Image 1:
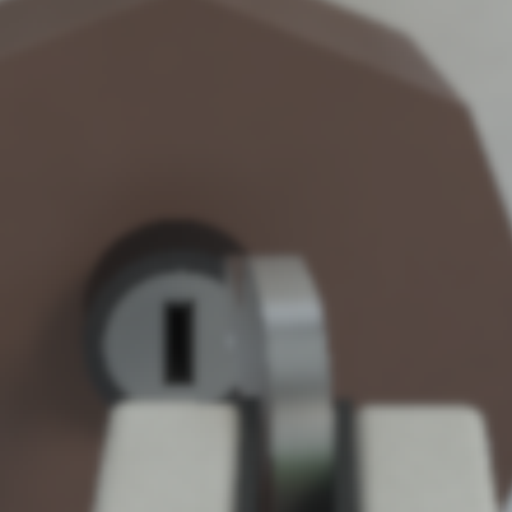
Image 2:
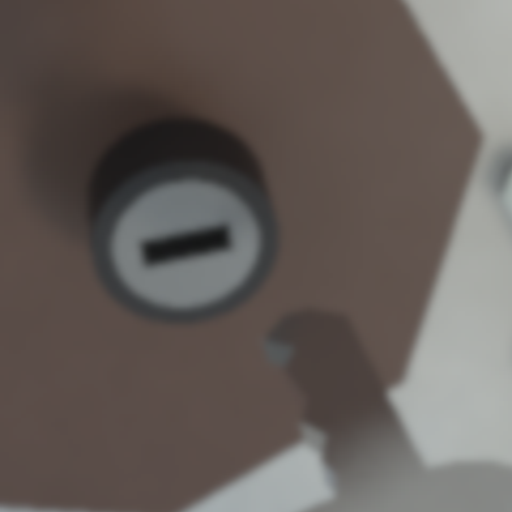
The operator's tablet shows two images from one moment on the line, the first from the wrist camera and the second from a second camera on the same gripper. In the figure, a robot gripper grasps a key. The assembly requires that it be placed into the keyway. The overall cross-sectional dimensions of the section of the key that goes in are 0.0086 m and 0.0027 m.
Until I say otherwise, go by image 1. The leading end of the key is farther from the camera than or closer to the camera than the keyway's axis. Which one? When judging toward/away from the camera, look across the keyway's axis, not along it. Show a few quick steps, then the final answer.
Image 1: tip at x=239, y=293, keyway at x=179, y=343
Image 2: tip at x=298, y=322, keyway at x=186, y=245
Let g be the gap along the axis, d the offset away from image 1's camera, and s the offset to the right in image 1
s ≈ 6.5 mm
In image 1 it looks -3.7 mm out along the axis: 0.39 g + 0.92 d - 0.05 s = -3.7
In image 2 it looks 9.4 mm out along the axis: 0.51 g + 0.18 d + 0.84 s = 9.4
Solving: g = 10.6 mm, d = -8.2 mm
Answer: closer
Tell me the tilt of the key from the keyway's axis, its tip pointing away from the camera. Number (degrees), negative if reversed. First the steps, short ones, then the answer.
If it were straight, the key would be seen about 22° from end-on
It's seen about 16° from end-on
Its tail end leans 22 - 16 = 6° closer to the camera, so its tip points farther from the camera
Answer: 6
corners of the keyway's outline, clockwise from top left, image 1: x=163, y=299, x=196, y=298, x=194, y=386, x=161, y=387
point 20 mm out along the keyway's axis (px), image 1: x=190, y=432
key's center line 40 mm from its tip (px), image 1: x=282, y=453
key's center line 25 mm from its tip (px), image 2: x=370, y=476
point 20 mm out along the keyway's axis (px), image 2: x=206, y=357
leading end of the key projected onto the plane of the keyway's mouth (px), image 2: x=282, y=266
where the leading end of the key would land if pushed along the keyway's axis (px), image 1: x=230, y=254
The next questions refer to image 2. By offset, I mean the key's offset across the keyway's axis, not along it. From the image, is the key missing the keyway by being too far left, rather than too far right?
No
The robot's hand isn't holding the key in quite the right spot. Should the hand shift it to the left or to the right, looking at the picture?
It should shift it to the left.
